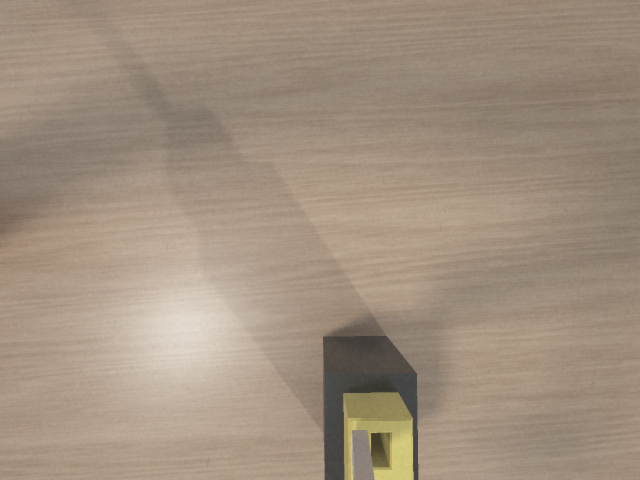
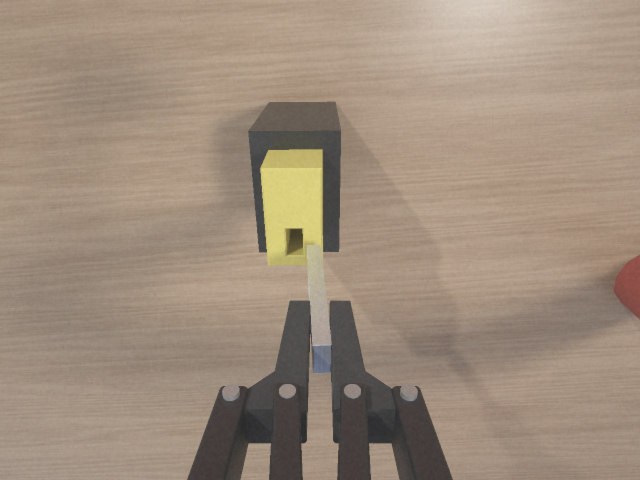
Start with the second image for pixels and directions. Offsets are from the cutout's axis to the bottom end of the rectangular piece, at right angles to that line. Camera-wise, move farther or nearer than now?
Nearer
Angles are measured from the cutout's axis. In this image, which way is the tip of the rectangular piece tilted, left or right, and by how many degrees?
Left, 3 degrees
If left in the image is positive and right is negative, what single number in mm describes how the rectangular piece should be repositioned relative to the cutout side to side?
+9.6 mm
